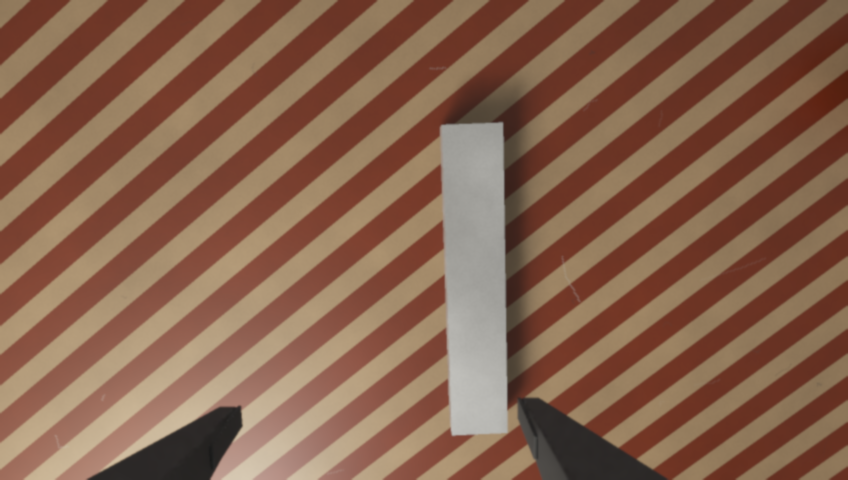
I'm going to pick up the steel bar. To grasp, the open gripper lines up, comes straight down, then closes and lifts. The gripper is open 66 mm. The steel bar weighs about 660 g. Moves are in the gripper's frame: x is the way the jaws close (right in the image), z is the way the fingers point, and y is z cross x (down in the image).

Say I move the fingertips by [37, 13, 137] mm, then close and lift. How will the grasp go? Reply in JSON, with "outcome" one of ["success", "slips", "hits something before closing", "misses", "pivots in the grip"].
{"outcome": "success"}
